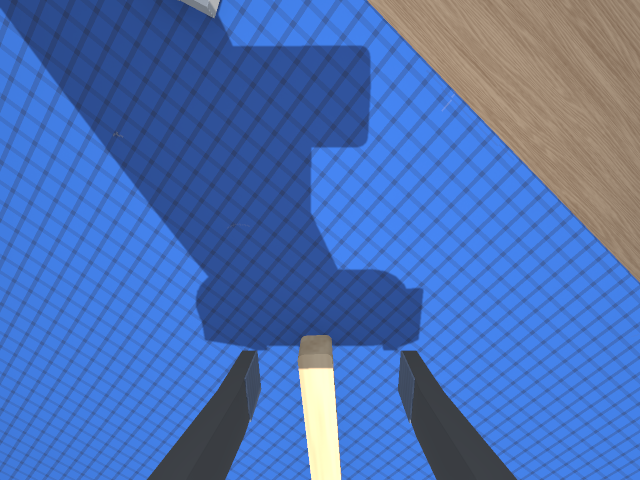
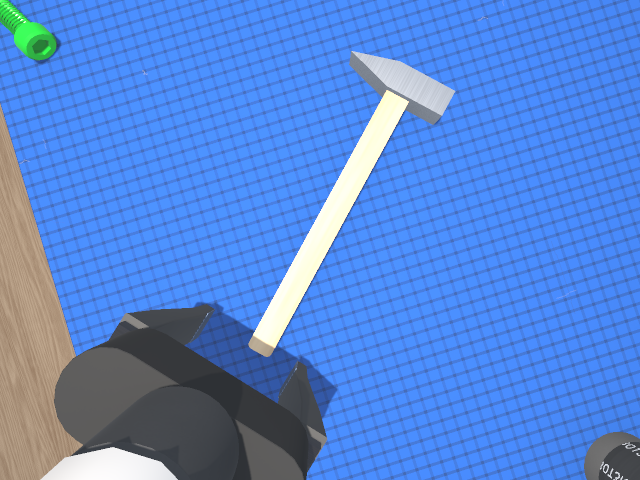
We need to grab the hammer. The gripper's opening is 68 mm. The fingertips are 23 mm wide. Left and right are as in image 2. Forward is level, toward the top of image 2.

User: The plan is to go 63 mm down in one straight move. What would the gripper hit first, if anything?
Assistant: The table
